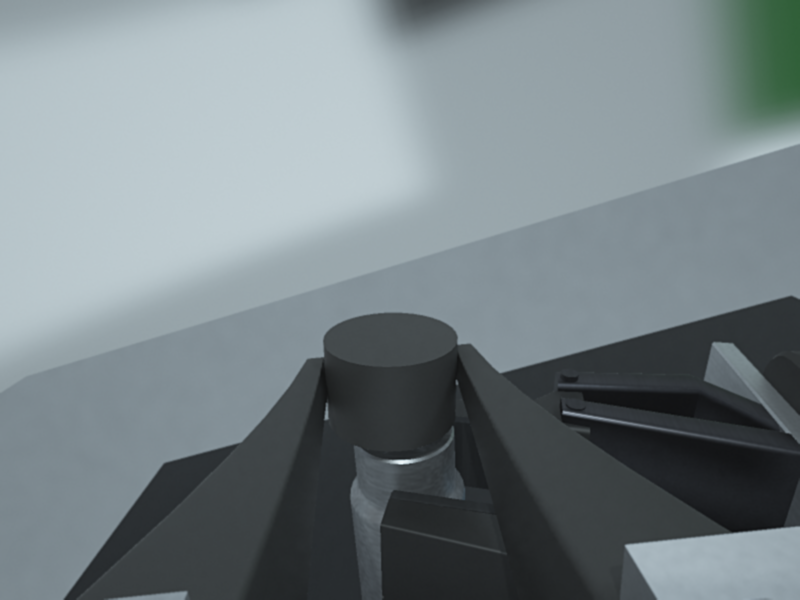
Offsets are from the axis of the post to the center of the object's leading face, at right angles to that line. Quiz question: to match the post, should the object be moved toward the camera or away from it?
Toward it
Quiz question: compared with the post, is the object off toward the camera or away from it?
Away from it
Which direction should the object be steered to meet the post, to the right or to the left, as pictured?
It should be steered to the right.
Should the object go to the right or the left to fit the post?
It should go to the right.
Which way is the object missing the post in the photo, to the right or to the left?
It's missing it to the left.
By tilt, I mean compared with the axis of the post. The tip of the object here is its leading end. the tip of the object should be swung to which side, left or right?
right
